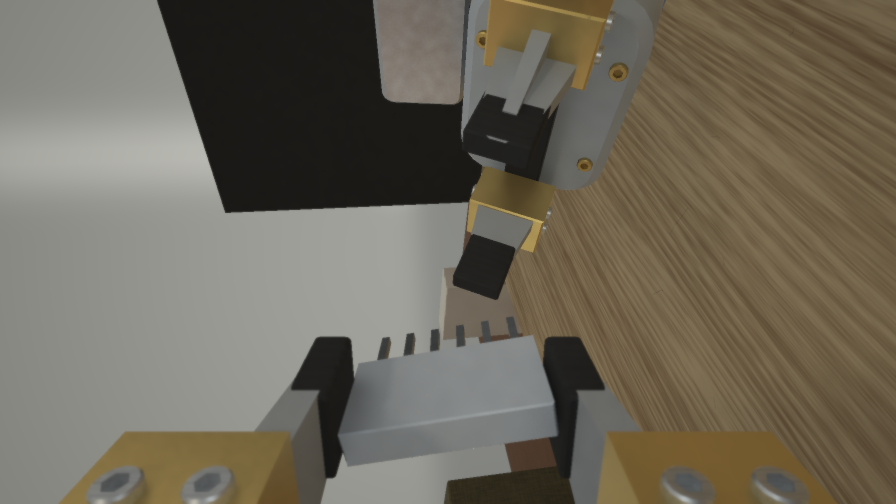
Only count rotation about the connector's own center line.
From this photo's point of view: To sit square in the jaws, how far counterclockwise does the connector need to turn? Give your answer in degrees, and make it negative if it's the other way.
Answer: -11
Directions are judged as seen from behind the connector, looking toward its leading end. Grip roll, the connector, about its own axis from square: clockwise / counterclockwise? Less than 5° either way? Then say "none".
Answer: counterclockwise
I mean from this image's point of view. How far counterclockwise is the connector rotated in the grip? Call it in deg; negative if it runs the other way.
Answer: 11
